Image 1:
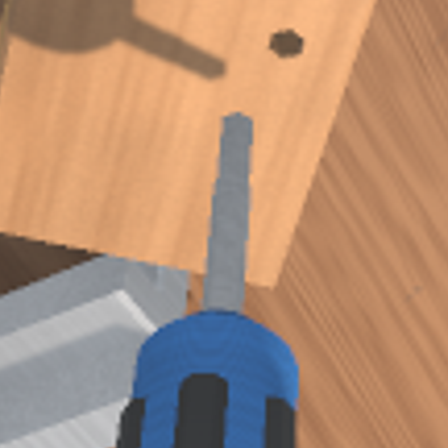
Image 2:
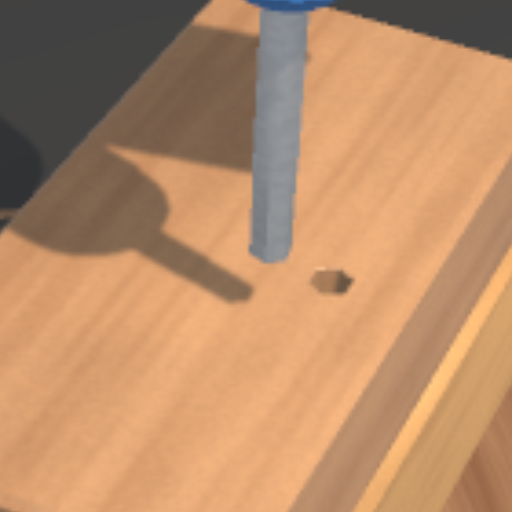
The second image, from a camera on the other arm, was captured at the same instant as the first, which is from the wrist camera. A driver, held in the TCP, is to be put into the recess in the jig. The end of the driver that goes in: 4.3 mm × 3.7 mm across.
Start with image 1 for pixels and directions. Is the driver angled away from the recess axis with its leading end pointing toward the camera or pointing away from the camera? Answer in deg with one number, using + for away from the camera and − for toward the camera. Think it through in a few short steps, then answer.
If it were straight, the driver would be seen about 44° from end-on
It's seen about 44° from end-on
Its tail end leans 44 - 44 = 0°
Answer: 0

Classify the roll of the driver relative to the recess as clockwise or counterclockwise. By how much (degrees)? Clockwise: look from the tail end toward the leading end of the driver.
Unclear from this view: probably between 1 degree clockwise and 31 degrees counterclockwise. I'd look again from closer, or from another side.

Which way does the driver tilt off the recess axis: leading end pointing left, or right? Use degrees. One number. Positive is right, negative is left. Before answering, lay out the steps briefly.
Leading end at [237, 123]
30 mm back along its center line: [219, 342]
If it were straight, that would be at [219, 342]
The difference has a component of 0.0 px left
At about 10.02 px/mm, that's 0.0 / 10.02 = 0.0 mm
Its tail end leans asin(0.0 / 30) = 0° that way
Answer: 0

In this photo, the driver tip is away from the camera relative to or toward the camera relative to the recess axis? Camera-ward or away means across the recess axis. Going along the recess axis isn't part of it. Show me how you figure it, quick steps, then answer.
Image 1: leading end at [237, 123], recess at [286, 44]
Image 2: leading end at [270, 252], recess at [330, 280]
Let g be the gap along the axis, d the offset away from image 1's camera, and s the offset to the right in image 1
s ≈ -5.2 mm
In image 1 it looks 9.3 mm out along the axis: 0.66 g + 0.75 d + 0.02 s = 9.3
In image 2 it looks 2.2 mm out along the axis: 0.78 g - 0.62 d - 0.1 s = 2.2
Solving: g = 7.1 mm, d = 6.3 mm
Answer: Away
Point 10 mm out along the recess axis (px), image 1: [283, 103]
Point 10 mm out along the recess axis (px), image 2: [337, 200]
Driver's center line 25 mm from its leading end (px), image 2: [283, 32]
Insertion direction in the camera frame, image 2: [-0.08, 0.74, 0.67]
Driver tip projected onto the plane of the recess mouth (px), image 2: [266, 309]
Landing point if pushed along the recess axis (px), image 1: [241, 81]

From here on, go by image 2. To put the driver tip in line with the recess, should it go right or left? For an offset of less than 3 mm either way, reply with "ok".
Right
